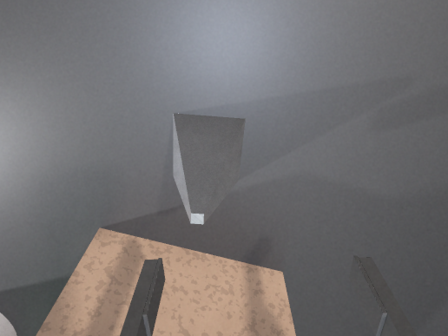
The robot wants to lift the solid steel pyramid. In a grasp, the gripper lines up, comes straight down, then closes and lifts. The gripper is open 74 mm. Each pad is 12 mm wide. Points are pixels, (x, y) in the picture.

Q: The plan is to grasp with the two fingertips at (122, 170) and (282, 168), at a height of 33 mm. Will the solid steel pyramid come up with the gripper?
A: Yes
